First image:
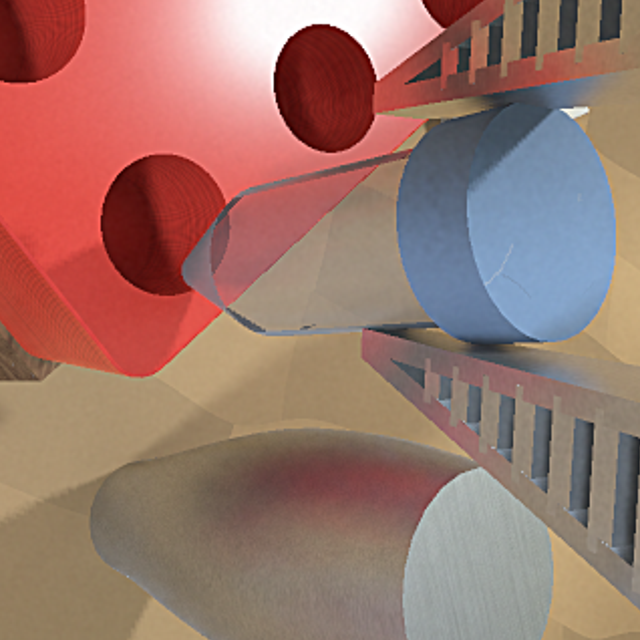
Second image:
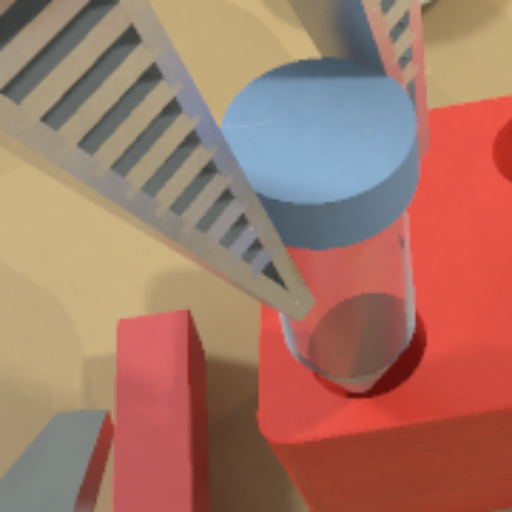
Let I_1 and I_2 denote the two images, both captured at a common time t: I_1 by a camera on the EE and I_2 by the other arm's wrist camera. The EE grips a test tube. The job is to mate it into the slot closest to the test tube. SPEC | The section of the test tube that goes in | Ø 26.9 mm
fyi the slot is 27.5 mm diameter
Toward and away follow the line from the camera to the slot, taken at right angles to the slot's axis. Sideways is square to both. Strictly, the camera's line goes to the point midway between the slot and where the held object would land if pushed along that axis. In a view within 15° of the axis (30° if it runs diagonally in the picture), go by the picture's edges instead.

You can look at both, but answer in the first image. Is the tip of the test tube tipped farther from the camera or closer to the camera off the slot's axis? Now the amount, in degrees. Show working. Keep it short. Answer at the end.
If it were straight, the test tube would be seen about 28° from end-on
It's seen about 34° from end-on
Its back end leans 34 - 28 = 6° farther from the camera, so its tip points closer to the camera
Answer: 6° closer
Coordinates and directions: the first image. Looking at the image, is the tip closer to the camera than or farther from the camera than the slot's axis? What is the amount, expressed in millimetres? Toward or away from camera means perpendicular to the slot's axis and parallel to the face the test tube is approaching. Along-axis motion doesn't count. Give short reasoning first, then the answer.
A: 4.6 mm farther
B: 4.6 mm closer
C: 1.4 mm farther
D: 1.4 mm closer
The first image: tip at (196, 271), slot at (167, 224)
The second image: tip at (359, 379), slot at (367, 343)
Let g be the gap along the axis, d the offset away from the first image's camera, and s the offset downward in the first image
s ≈ 9.2 mm
In the first image it looks 4.7 mm out along the axis: 0.44 g + 0.9 d - 0.05 s = 4.7
In the second image it looks -6.4 mm out along the axis: 0.54 g - 0.66 d - 0.51 s = -6.4
Solving: g = 2.4 mm, d = 4.6 mm
Answer: A
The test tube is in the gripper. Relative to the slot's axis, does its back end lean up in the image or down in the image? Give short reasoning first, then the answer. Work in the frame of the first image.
Tip at (196, 271)
50 mm back along its center line: (374, 245)
If it were straight, that would be at (349, 271)
The difference has a component of 24.7 px up in the image
At about 6.44 px/mm, that's 24.7 / 6.44 = 3.8 mm
Its back end leans asin(3.8 / 50) = 4° that way, so its tip points down in the image
Answer: Up
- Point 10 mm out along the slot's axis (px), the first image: (192, 222)
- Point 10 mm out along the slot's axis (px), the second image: (357, 320)
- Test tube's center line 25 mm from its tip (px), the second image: (349, 317)
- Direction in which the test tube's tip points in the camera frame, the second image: [0.01, 0.66, 0.75]
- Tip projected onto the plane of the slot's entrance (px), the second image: (361, 384)
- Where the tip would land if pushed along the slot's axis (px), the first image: (190, 271)
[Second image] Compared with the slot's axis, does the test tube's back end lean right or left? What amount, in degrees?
7° right
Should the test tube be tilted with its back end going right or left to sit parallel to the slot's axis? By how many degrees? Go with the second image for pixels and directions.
7° left
